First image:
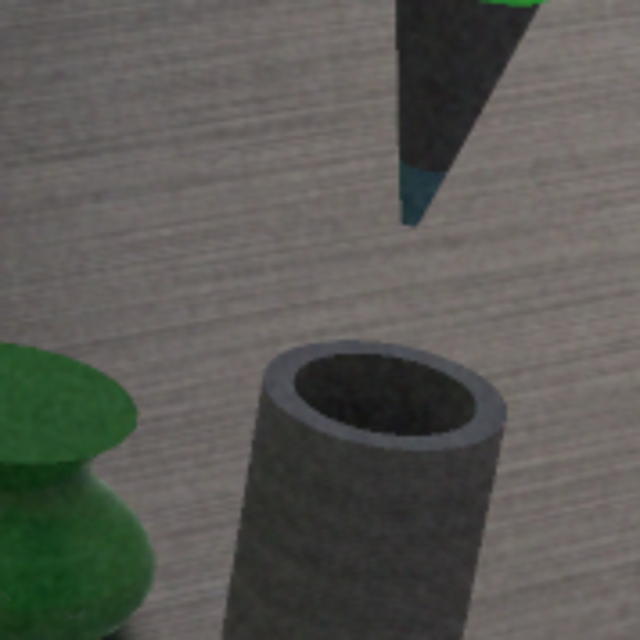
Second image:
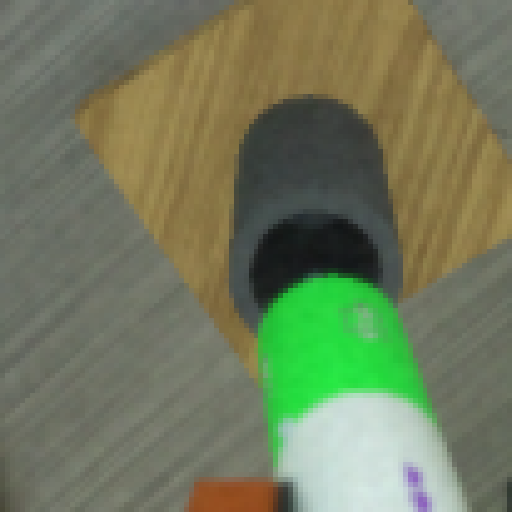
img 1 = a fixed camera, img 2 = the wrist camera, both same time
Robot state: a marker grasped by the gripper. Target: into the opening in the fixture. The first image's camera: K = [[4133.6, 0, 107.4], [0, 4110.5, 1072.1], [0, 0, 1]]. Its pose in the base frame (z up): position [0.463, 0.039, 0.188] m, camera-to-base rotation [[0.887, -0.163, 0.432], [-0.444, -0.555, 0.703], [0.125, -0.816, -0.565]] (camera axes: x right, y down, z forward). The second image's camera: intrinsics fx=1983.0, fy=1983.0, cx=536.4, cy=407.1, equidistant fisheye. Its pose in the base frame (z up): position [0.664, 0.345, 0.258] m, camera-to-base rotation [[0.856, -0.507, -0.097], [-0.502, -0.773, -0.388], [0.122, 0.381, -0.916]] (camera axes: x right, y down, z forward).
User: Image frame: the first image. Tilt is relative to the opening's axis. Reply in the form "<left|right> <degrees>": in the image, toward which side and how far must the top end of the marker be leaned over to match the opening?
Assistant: left 4

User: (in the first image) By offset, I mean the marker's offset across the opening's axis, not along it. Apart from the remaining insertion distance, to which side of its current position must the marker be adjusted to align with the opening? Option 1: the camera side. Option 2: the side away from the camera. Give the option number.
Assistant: 1

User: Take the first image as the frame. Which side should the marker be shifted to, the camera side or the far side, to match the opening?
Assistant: The camera side, 4 mm.
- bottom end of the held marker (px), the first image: (409, 223)
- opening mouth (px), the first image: (385, 394)
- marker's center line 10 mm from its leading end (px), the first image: (439, 101)
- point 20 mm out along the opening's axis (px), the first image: (428, 153)
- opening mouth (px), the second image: (315, 274)
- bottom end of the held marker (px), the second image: (313, 278)
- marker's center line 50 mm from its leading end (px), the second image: (364, 475)
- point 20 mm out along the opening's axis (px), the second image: (319, 338)
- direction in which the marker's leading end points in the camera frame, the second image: [-0.18, -0.37, 0.91]
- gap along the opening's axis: 13 mm
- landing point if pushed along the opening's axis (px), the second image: (311, 240)
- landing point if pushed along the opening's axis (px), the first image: (382, 372)
